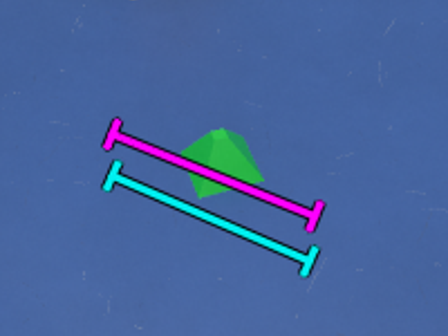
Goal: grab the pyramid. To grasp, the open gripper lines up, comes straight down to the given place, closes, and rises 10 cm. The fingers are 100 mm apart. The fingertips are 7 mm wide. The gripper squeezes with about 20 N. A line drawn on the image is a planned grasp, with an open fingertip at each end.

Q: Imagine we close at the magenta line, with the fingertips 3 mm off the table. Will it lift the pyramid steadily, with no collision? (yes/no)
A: no
